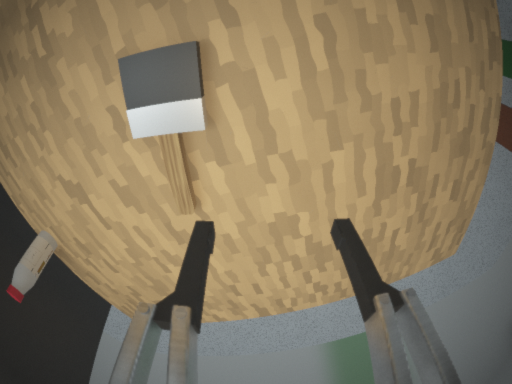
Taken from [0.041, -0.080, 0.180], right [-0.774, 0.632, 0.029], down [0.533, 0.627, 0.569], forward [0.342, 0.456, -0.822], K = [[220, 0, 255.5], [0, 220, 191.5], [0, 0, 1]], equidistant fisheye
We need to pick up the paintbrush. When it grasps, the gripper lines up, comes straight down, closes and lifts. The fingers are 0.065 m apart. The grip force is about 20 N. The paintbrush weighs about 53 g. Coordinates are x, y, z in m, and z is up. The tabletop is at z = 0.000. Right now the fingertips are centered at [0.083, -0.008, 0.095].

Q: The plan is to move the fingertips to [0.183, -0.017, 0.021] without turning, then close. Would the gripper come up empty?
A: Yes
